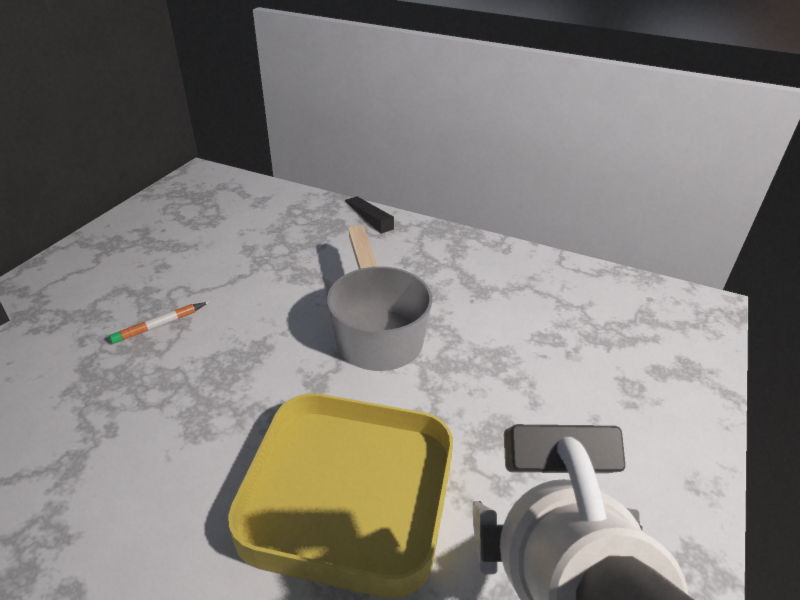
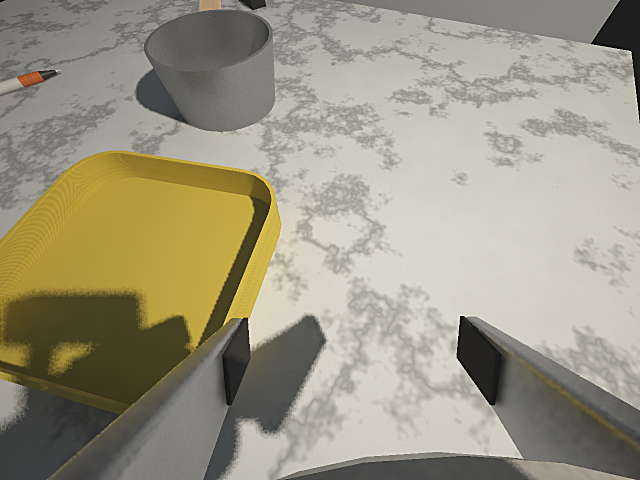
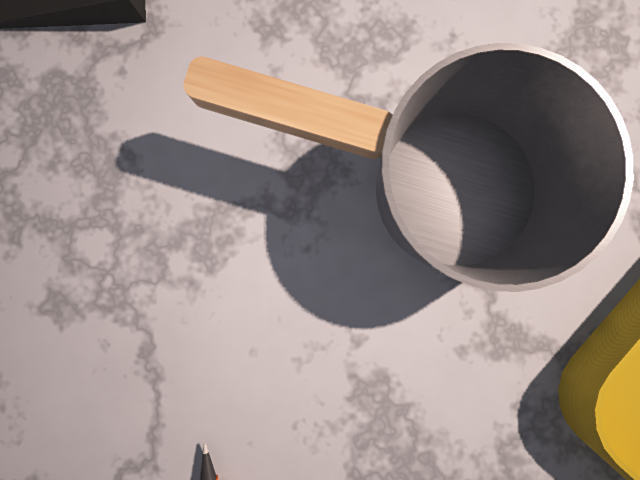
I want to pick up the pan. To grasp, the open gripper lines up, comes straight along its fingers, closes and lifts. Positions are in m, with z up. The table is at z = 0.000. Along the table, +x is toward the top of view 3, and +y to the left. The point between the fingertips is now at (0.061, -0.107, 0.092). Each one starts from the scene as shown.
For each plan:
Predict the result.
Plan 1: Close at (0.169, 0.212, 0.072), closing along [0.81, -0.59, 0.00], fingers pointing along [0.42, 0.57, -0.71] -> It slips out of the fingers as they lift.
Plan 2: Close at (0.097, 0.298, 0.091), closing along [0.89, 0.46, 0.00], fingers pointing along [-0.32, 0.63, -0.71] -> The fingers miss it, and close on air.
